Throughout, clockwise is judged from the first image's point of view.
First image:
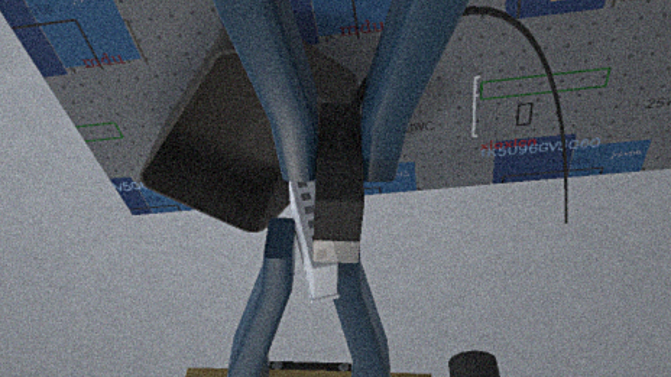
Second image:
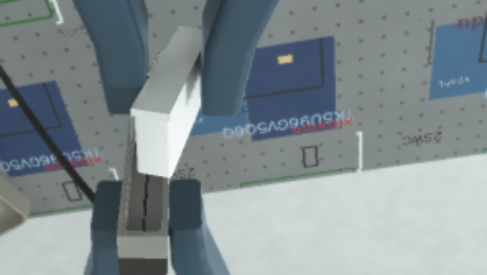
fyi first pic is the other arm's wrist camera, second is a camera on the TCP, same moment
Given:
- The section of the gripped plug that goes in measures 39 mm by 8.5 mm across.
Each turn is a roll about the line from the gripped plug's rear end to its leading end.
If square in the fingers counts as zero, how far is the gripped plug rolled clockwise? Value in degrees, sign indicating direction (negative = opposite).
-15
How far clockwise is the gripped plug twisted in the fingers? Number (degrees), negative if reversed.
-15
